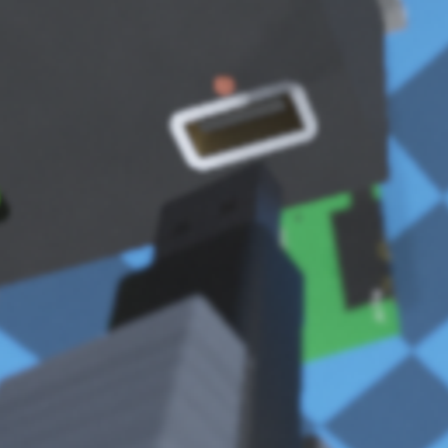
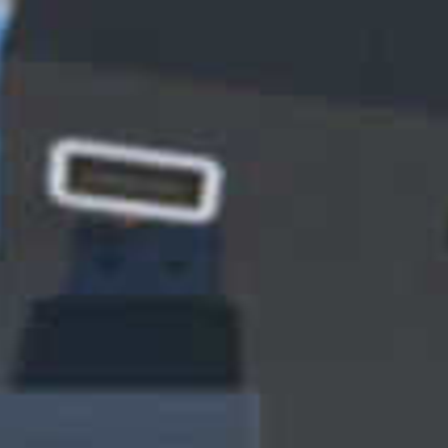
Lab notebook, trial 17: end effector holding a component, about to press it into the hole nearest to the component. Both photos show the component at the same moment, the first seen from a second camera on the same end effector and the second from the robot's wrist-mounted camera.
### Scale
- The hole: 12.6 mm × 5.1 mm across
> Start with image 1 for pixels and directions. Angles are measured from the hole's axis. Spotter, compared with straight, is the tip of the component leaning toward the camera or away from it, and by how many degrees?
Toward the camera, 2.9°

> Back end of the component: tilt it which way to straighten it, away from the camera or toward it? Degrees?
Toward the camera, 2.9°

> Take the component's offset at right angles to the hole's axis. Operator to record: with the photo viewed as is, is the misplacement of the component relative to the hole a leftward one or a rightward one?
Leftward

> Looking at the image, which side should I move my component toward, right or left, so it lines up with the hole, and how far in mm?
Right, 0.9 mm

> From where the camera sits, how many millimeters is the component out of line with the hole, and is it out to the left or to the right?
0.9 mm, to the left

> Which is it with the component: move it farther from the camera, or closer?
Move it closer to the camera, 2.6 mm.

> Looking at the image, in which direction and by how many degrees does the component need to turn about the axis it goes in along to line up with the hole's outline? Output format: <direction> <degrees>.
clockwise 9.8

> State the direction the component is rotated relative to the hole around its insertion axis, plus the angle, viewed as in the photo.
counterclockwise, 9.8°

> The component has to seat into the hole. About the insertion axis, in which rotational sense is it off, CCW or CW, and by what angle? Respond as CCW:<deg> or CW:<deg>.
CCW:9.8
